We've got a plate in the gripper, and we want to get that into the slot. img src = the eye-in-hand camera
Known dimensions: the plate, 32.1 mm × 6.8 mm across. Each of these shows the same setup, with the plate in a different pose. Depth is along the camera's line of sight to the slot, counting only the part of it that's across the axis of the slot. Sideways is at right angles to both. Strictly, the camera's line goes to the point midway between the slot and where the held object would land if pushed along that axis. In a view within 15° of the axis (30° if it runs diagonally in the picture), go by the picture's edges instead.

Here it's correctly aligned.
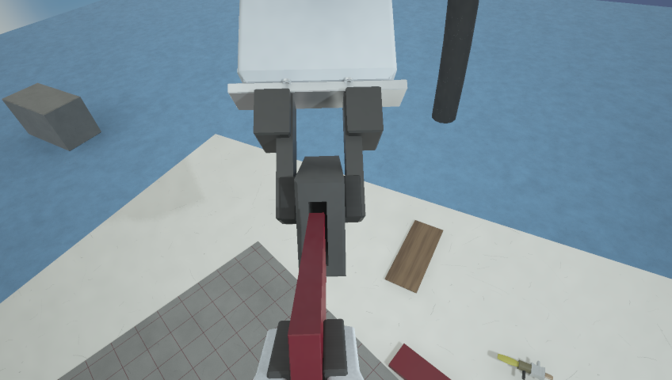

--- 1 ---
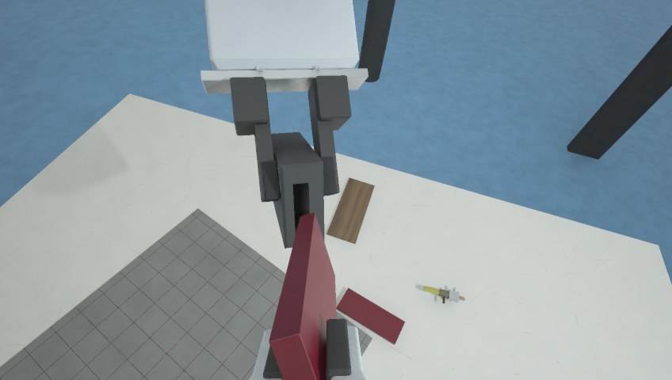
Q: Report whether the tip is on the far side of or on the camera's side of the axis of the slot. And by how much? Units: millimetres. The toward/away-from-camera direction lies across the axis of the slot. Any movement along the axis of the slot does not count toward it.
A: 2.2 mm to the camera's side
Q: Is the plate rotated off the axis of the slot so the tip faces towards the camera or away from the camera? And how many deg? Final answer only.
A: 12° away
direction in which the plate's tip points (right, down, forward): [-0.02, -0.23, 0.97]
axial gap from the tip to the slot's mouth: 44.9 mm

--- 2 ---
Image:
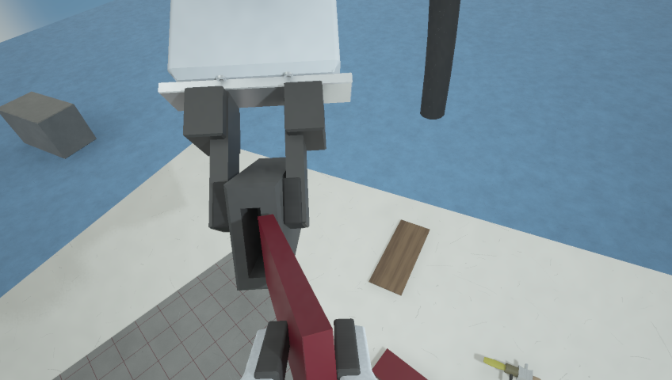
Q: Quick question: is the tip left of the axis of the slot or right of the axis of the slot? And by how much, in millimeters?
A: 7.3 mm right
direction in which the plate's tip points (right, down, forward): [-0.31, -0.22, 0.92]
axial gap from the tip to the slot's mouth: 3.8 mm

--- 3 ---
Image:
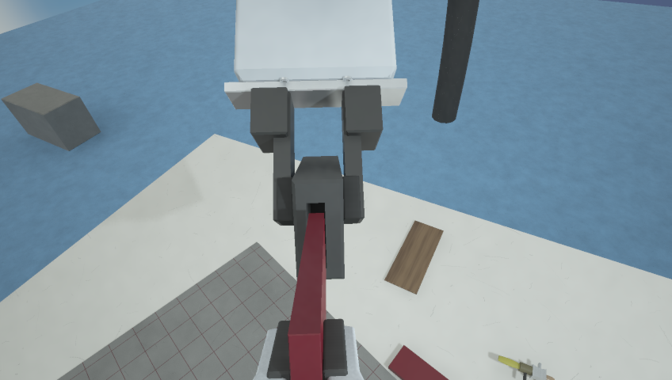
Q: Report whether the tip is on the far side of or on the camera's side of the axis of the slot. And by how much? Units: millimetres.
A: 0.5 mm to the far side
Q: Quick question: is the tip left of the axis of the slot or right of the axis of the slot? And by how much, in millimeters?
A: 0.9 mm right
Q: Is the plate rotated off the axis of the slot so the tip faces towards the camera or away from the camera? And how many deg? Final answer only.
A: 0°
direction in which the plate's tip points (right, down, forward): [-0.02, -0.23, 0.97]
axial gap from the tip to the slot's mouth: 11.3 mm

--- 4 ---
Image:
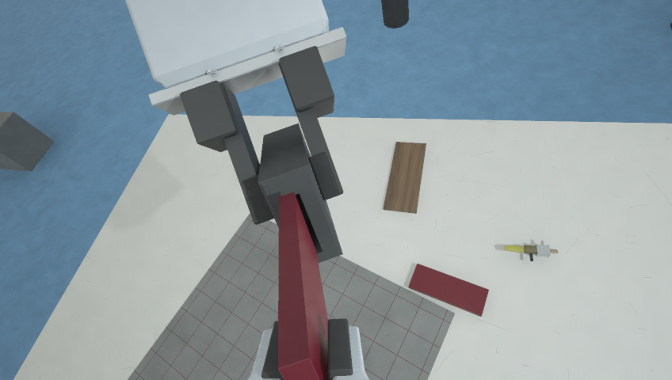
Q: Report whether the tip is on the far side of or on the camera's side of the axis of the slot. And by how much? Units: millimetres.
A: 6.1 mm to the camera's side
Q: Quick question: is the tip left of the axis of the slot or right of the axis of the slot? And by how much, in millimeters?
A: 1.9 mm left
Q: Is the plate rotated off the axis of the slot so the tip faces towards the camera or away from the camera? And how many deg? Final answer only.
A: 1° away
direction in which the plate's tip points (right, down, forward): [-0.15, -0.39, 0.91]
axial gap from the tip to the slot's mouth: 8.6 mm

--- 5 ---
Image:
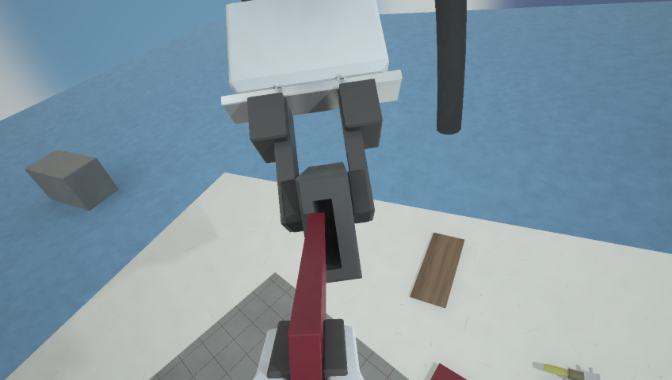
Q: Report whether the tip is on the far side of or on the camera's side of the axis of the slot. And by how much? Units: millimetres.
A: 4.5 mm to the far side
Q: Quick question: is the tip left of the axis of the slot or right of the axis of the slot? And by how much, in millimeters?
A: 3.8 mm left
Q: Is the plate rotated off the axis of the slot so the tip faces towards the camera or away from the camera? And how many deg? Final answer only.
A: 5° towards
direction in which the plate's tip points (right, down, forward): [-0.02, -0.23, 0.97]
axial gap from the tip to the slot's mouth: 4.4 mm

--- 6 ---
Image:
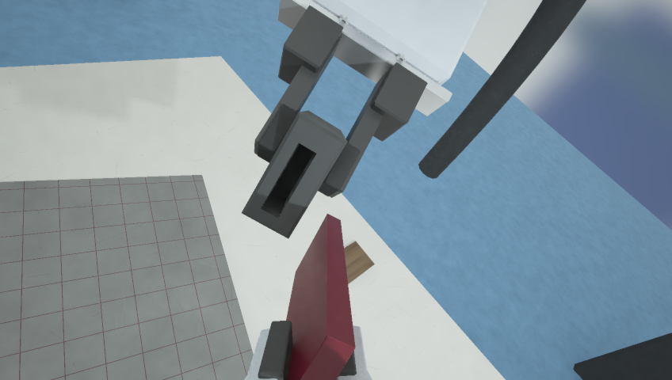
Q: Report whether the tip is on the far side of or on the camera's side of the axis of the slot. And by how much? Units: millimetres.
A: 26.7 mm to the far side
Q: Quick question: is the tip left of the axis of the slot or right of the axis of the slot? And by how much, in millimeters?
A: 19.3 mm right
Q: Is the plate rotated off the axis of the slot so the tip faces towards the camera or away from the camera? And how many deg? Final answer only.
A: 0°
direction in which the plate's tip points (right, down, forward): [-0.02, -0.23, 0.97]
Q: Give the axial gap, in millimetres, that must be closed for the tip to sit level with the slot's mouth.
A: Can't tell exactly when looking along the axis: roughly 0 to 3 mm. A side view would settle it.

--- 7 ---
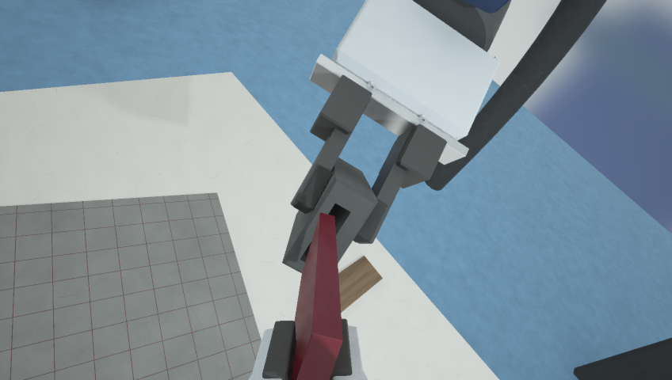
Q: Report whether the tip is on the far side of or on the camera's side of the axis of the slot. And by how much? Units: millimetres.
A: 0.5 mm to the far side
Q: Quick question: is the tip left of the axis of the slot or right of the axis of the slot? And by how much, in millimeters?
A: 3.2 mm left
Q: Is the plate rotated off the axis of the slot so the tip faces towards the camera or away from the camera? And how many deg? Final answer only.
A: 0°
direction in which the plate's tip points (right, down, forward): [-0.02, -0.23, 0.97]
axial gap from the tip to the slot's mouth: 12.1 mm
